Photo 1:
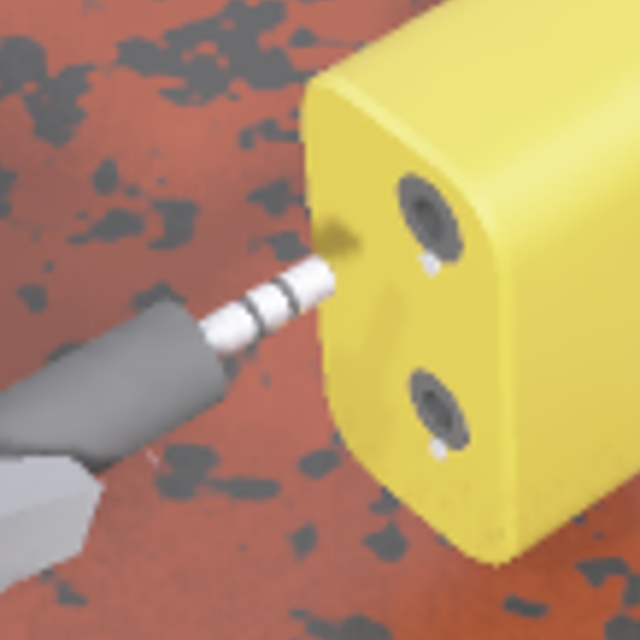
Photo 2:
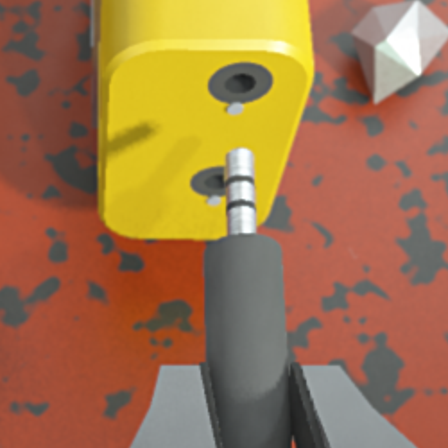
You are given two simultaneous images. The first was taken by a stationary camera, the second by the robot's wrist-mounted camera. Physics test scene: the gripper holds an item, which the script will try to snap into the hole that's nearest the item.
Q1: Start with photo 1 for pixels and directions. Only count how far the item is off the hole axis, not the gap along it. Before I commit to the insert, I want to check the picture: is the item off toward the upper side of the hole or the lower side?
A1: It's off toward the upper side in the picture.
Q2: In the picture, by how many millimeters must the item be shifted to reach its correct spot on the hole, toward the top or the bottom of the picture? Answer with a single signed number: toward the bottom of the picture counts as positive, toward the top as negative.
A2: +0.6 mm
